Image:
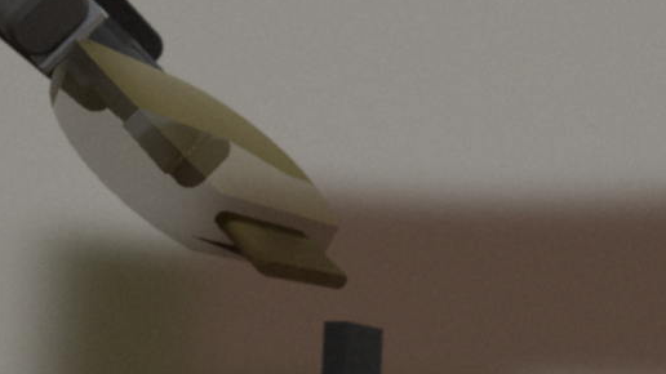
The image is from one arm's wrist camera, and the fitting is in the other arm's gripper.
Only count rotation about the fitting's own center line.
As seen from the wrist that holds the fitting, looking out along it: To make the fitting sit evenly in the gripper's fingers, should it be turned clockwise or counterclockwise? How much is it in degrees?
Counterclockwise, 22 degrees

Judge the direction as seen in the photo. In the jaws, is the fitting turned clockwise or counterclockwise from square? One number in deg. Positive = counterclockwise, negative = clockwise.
22
